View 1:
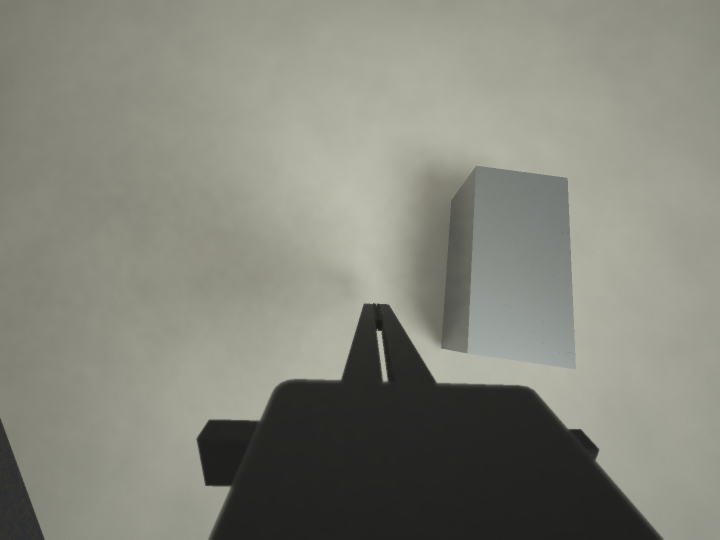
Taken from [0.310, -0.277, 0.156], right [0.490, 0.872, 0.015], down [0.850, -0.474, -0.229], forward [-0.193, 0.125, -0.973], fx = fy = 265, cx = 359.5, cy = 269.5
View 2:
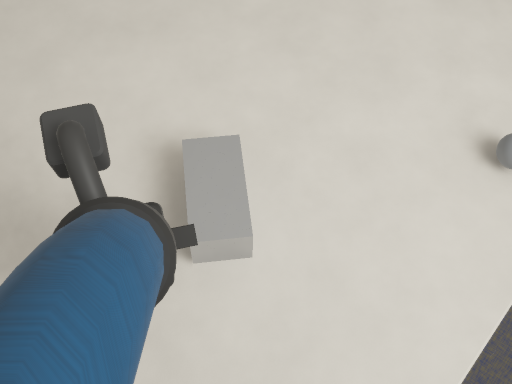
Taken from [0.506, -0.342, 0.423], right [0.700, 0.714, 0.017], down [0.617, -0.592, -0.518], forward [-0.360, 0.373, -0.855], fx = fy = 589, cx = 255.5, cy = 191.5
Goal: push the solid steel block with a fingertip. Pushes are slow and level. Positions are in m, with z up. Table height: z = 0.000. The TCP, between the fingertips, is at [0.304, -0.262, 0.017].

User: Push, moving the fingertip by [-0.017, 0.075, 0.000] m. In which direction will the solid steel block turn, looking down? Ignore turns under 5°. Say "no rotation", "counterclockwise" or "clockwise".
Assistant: clockwise

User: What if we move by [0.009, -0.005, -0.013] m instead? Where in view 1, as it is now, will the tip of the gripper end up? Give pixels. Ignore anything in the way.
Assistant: [374, 328]

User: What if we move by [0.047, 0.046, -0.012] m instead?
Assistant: [489, 343]
